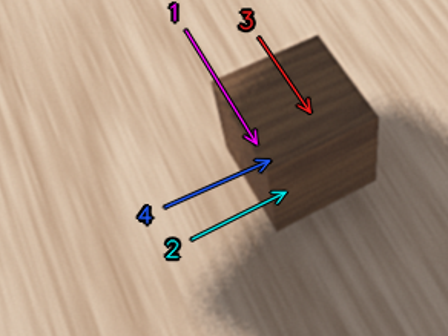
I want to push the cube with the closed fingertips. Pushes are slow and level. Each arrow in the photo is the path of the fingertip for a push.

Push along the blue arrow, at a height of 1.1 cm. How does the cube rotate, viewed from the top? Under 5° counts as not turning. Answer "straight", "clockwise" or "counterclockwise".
straight
